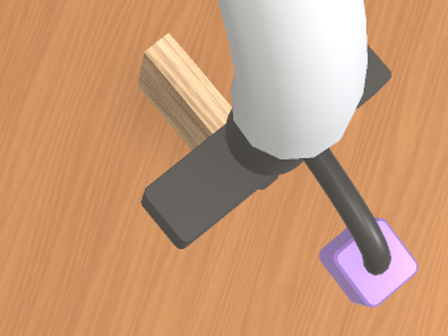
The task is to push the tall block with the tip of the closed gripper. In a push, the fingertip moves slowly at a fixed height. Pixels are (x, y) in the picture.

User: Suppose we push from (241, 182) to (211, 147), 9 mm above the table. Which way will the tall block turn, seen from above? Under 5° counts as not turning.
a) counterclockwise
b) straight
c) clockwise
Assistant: b
